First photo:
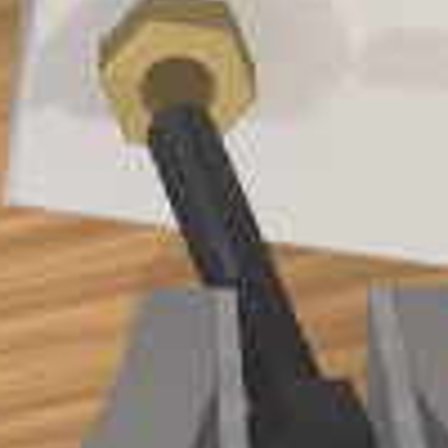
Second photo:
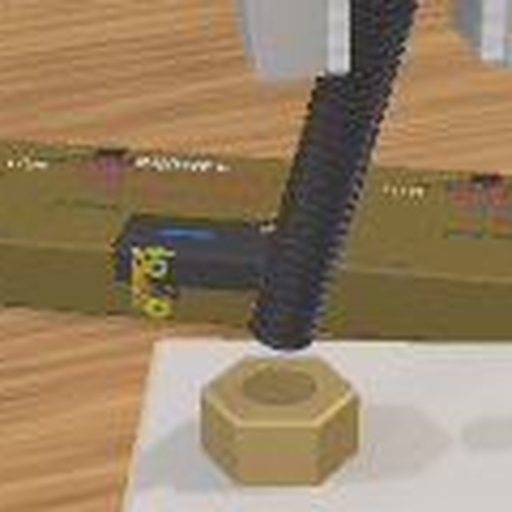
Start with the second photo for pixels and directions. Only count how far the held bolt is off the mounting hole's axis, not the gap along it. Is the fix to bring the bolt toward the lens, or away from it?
Away from the lens, 0.7 mm.

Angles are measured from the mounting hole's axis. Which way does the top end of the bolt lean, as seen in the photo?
Right

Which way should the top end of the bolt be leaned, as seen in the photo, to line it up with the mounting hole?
Left

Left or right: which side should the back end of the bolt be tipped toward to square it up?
Left

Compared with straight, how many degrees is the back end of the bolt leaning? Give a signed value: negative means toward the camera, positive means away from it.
-7°
